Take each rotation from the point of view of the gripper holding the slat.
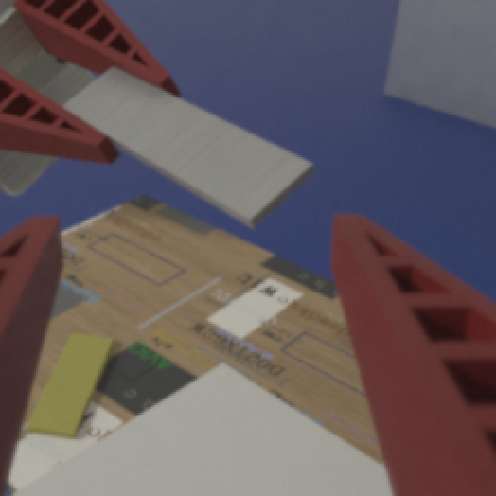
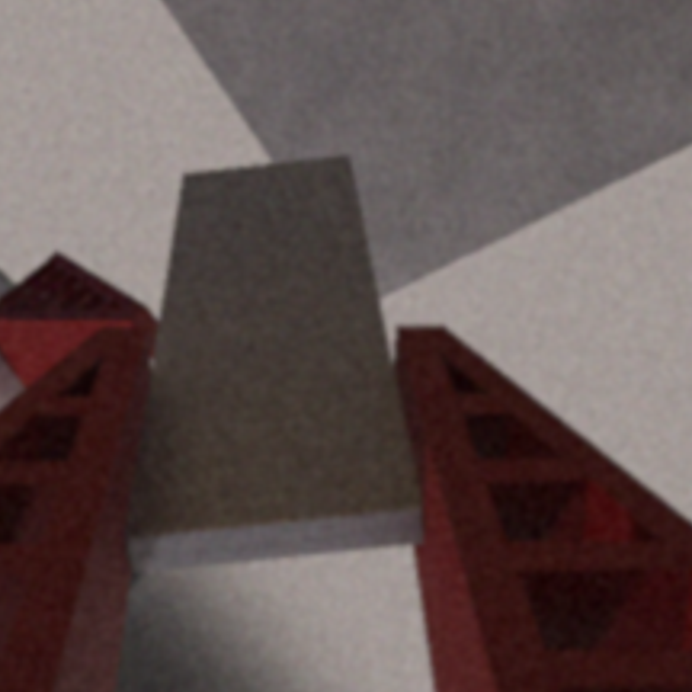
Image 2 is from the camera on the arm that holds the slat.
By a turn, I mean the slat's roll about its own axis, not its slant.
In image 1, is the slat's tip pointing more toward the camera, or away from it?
toward

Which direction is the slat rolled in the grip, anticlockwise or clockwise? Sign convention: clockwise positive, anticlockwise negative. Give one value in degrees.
-6.1
